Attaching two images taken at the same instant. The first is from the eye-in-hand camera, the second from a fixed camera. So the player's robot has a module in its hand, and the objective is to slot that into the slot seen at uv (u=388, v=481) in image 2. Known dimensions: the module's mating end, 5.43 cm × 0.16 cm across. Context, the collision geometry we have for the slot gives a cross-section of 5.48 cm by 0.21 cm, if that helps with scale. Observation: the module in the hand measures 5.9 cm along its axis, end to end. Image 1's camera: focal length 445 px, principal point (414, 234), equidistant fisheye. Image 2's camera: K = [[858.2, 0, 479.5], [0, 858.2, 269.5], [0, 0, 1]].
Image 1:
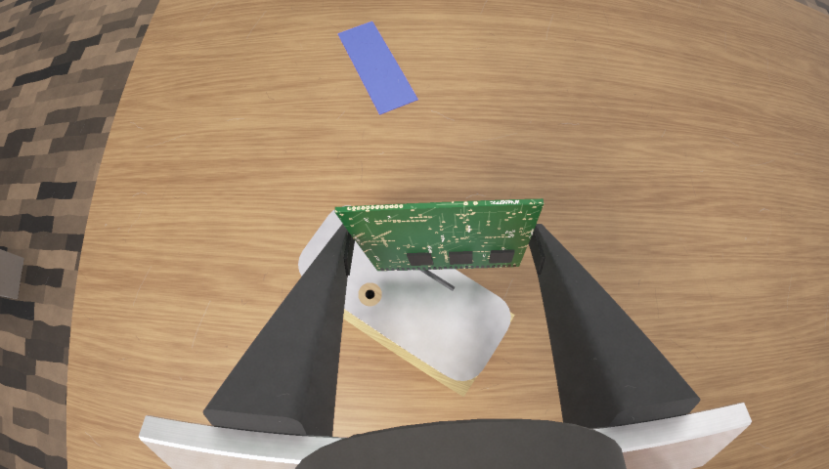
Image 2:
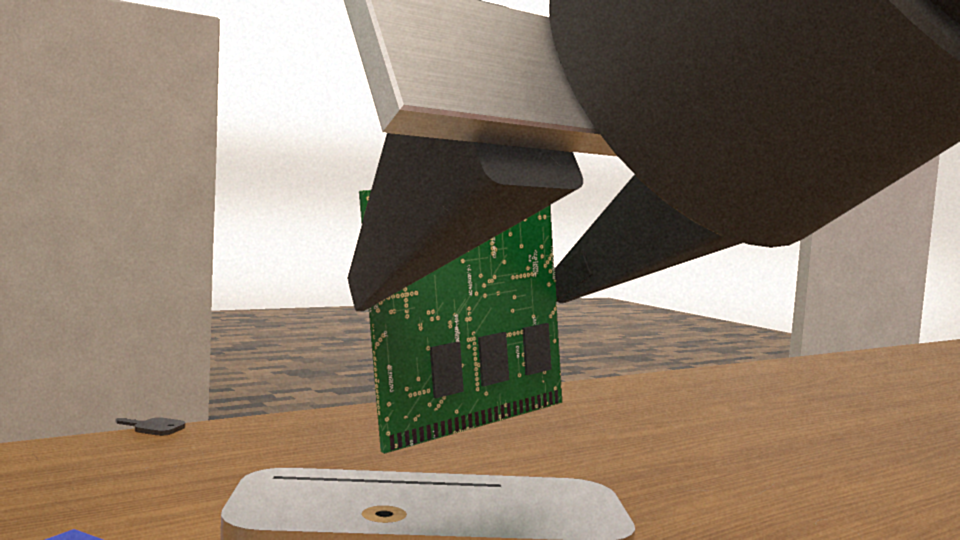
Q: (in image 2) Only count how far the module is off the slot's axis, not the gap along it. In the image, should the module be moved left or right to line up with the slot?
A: Left
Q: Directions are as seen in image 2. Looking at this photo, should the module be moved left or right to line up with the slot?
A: It should be moved left.
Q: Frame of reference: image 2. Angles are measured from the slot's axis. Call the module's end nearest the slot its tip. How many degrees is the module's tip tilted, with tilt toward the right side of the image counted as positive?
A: 7°
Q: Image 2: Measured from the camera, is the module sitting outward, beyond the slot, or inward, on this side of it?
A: Outward
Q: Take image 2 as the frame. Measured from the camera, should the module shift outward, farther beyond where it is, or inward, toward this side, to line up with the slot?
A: Inward
